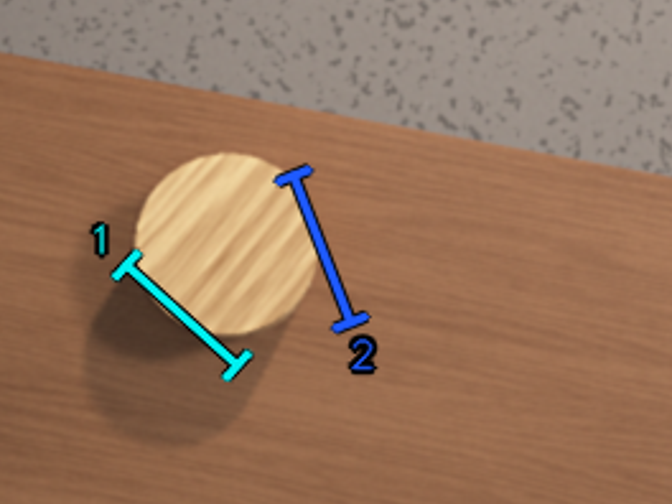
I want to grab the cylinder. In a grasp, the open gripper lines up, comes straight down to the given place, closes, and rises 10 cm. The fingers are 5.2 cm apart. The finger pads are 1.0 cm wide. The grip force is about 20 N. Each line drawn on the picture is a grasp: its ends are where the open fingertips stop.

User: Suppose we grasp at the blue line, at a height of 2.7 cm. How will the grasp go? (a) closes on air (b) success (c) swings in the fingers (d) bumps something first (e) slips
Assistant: a
